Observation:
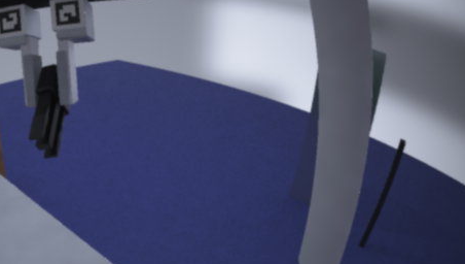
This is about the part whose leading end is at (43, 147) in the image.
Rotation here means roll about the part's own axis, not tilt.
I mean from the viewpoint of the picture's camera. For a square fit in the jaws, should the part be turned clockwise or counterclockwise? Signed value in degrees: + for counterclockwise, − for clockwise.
-11
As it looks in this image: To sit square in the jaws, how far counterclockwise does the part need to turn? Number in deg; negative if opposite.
-11
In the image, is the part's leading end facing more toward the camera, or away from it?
toward
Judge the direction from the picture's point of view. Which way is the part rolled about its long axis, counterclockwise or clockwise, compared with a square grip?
counterclockwise
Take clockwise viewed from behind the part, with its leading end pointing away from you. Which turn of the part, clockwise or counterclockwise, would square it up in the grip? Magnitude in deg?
counterclockwise, 11 degrees
